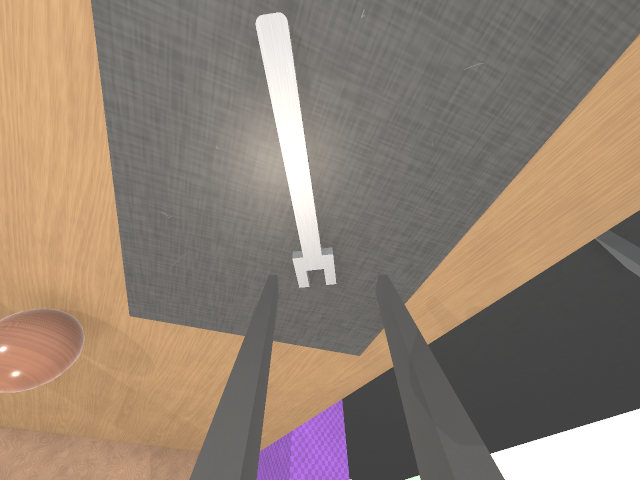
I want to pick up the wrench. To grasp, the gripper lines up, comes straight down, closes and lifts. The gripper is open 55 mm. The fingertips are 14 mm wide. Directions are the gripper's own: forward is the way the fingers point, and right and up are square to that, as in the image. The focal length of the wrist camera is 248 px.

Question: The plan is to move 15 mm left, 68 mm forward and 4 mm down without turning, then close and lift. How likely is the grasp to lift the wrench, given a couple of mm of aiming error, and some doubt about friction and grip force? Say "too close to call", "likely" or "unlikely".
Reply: too close to call
